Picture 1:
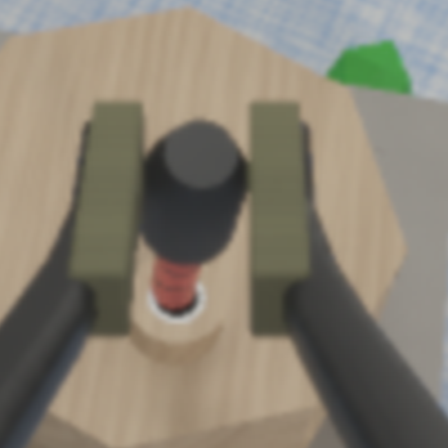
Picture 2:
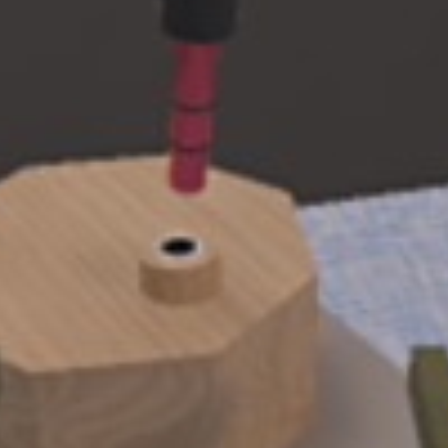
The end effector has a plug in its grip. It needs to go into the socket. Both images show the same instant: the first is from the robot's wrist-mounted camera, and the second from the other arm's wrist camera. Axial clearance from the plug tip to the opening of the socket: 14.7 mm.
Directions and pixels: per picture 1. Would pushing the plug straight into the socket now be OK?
No. Swing the plug's back end 10° away from the camera, pivoting on its tip. Move the plug 1 mm right and 6 mm away from the camera. Then slide it straight in.
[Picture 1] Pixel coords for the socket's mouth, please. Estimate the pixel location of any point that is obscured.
[176, 297]
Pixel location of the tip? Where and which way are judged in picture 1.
[172, 287]
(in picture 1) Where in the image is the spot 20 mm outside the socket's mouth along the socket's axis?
[187, 232]
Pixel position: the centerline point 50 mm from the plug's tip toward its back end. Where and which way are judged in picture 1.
[199, 160]
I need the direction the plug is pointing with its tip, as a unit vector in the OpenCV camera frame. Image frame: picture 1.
[-0.09, 0.34, 0.94]
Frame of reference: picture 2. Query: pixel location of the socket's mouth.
[178, 247]
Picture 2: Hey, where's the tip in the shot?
[186, 187]
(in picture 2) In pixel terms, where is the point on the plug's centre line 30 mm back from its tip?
[197, 23]
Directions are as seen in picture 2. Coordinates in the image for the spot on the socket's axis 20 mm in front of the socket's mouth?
[172, 143]
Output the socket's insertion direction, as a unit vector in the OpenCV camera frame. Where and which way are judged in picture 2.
[0.03, 0.79, 0.61]
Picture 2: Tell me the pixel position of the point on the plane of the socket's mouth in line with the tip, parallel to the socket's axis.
[190, 263]
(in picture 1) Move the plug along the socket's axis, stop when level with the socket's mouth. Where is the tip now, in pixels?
[165, 332]
